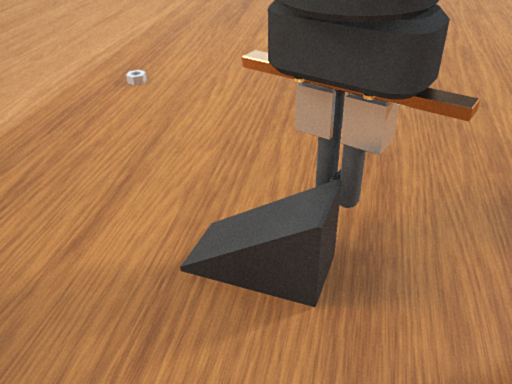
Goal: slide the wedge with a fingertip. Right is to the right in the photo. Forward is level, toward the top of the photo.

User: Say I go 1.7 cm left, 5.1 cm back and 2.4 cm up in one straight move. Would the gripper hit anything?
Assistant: Yes
